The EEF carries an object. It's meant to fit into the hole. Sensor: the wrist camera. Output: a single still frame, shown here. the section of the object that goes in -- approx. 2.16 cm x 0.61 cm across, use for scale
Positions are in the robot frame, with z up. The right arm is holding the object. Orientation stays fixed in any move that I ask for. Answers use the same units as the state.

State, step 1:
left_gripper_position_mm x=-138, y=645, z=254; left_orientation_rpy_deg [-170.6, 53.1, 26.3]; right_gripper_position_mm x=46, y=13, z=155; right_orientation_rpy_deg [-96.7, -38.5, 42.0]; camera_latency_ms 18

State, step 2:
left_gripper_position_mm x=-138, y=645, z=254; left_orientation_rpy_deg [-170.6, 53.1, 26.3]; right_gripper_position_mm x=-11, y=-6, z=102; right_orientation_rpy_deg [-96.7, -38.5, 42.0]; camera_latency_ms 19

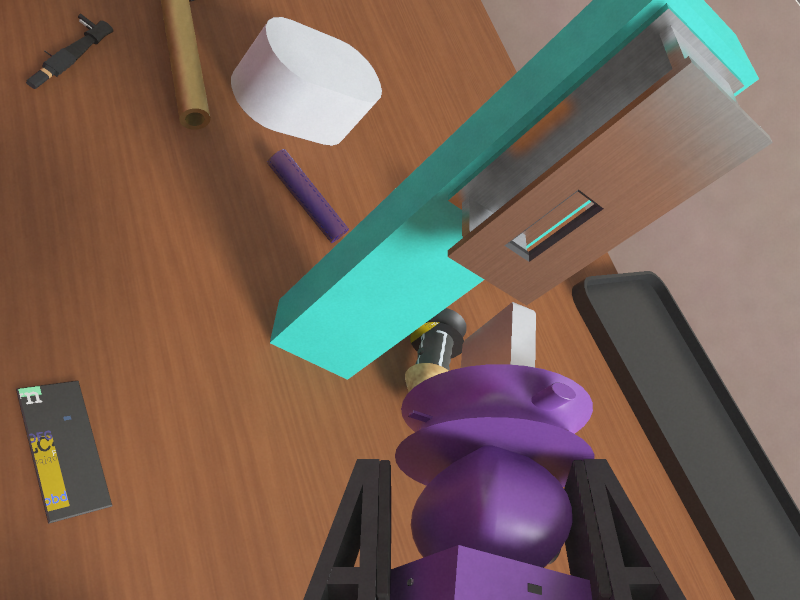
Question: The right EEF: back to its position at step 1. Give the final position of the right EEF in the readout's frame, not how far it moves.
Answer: x=46, y=13, z=155
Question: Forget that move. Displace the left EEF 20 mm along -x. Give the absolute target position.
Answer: x=-158, y=645, z=254
